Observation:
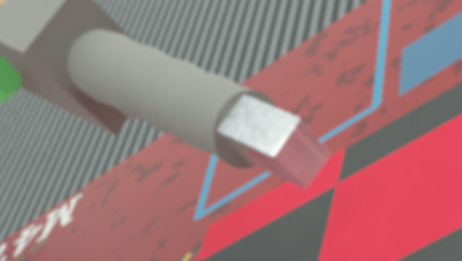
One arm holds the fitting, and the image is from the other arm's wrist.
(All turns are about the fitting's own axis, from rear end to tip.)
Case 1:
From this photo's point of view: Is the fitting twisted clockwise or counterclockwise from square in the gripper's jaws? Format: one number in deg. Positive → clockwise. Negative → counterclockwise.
-3
